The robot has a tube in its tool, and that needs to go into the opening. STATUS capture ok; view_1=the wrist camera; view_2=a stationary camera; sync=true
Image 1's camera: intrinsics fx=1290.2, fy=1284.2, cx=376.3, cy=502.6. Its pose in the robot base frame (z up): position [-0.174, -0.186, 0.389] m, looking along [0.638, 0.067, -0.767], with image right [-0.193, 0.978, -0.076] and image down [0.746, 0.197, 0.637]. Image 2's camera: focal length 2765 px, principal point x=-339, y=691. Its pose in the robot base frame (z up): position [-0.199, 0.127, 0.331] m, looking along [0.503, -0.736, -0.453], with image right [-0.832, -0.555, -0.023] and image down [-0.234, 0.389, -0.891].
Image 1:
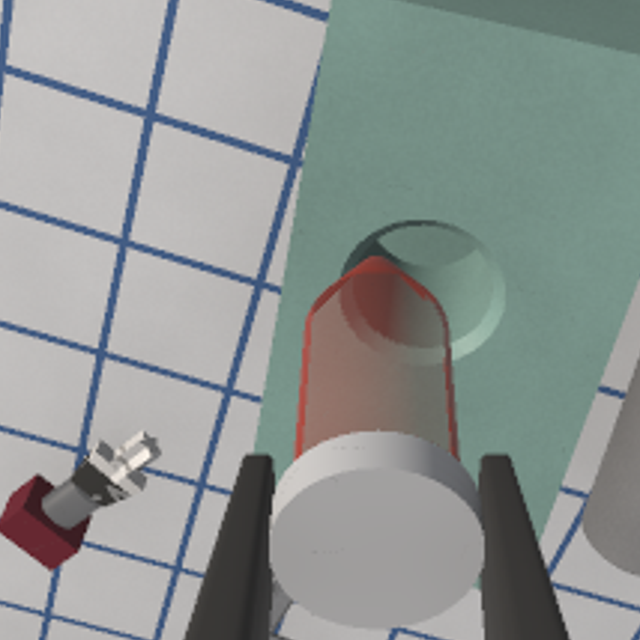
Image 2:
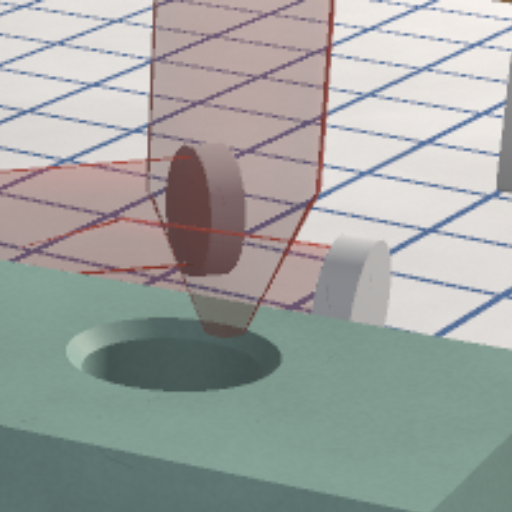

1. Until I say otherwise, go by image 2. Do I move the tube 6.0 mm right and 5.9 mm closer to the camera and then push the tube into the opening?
No. That move goes the wrong way. Tilt the tube's rear end 4.3 deg farther from the camera, pivoting on its tip. Shift the tube 6.0 mm left and 5.9 mm closer to the camera. Then slide it straight in.
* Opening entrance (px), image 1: x=421, y=295
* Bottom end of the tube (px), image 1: x=376, y=270
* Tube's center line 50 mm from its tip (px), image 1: x=376, y=472
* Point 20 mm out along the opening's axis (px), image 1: x=415, y=366
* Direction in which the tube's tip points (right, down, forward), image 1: [0.00, -0.64, 0.77]
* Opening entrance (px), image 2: x=173, y=353
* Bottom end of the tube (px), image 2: x=224, y=329
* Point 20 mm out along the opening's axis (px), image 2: x=183, y=193
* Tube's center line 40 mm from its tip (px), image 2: x=243, y=9
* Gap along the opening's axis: 1.3 mm
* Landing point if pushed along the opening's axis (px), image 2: x=224, y=339
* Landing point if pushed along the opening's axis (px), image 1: x=377, y=266

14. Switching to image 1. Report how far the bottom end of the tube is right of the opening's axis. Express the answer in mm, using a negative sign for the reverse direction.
-7.4
